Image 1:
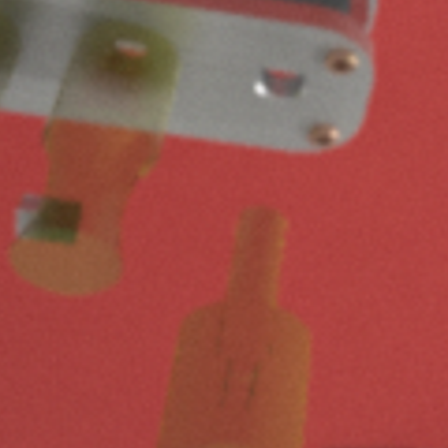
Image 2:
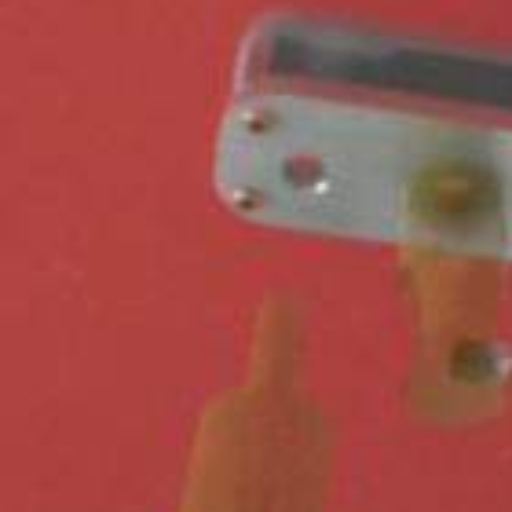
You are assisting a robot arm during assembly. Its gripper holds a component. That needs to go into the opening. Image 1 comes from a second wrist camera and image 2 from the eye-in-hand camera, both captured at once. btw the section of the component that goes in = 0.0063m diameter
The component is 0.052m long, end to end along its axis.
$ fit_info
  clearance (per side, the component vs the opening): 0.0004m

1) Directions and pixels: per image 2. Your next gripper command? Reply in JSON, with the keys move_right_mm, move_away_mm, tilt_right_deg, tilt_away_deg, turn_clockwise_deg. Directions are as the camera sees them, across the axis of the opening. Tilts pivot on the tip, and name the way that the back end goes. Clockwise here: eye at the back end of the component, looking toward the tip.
{"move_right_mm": 0.0, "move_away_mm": 0.0, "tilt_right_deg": 0, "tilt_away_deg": 0, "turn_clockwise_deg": 0}
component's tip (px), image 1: (262, 219)
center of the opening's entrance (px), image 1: (281, 82)
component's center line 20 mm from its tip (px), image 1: (242, 360)
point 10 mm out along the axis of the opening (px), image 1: (274, 133)
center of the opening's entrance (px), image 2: (305, 174)
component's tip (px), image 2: (285, 308)
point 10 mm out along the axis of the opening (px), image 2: (298, 223)
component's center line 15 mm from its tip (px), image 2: (269, 408)
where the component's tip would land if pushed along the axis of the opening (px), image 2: (305, 174)
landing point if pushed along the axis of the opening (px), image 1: (281, 82)
